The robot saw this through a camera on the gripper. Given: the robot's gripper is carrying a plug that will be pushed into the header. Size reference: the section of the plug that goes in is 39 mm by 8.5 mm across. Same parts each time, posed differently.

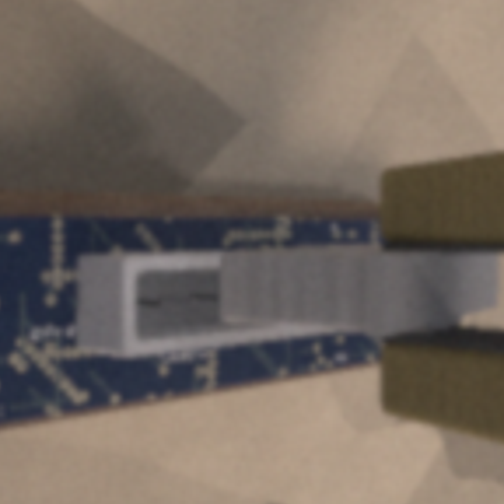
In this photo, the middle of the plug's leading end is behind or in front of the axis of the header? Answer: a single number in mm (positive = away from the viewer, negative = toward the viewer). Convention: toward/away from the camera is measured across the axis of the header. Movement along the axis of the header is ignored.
+2.1
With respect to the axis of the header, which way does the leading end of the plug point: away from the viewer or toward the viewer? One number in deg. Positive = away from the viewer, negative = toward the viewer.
-14
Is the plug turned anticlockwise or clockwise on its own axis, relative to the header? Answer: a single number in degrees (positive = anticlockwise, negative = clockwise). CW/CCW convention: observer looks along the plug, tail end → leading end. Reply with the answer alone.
0
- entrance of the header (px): (249, 297)
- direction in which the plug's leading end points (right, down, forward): [-0.90, -0.02, 0.43]

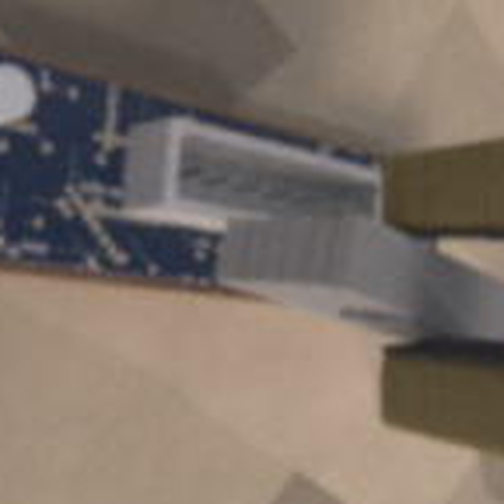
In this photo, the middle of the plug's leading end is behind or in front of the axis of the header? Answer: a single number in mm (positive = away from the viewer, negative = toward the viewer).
-1.7
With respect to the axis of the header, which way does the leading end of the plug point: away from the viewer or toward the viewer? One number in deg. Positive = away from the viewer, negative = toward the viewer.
-4
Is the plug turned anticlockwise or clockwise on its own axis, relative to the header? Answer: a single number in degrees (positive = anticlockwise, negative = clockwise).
-8
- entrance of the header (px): (286, 189)
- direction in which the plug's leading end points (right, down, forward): [-0.78, 0.00, 0.63]
